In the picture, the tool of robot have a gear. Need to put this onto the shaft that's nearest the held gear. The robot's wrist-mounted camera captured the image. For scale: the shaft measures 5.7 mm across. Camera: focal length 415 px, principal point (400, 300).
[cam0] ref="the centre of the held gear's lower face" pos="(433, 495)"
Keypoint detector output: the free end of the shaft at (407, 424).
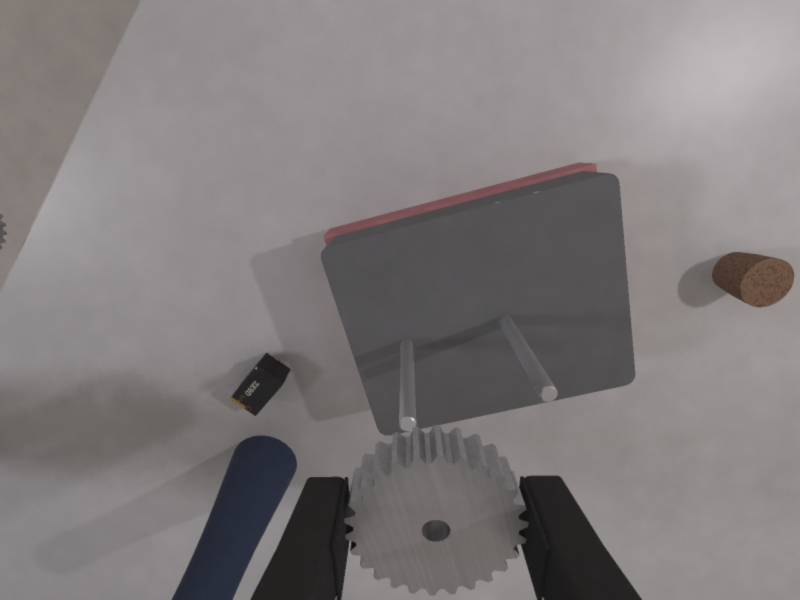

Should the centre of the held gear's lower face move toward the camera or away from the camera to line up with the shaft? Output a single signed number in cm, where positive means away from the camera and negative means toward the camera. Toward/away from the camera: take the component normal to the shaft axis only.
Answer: 0.49
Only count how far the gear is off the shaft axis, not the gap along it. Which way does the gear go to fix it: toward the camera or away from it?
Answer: Away from the camera, 4.9 mm.
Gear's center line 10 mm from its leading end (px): (435, 530)
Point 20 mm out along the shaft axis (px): (408, 469)
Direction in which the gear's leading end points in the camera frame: [0.01, -0.33, 0.94]
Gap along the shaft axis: 3.45 cm
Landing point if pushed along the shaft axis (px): (426, 411)
